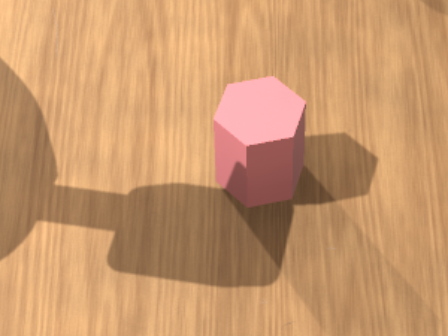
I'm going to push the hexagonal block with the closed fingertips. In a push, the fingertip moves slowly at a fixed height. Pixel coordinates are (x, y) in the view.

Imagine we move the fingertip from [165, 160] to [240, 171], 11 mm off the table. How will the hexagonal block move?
It slides, and turns counterclockwise by about 15° (seen from above).

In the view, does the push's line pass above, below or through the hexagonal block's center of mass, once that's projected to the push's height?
Below it

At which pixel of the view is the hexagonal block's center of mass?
[260, 142]

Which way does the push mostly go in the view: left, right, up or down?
right
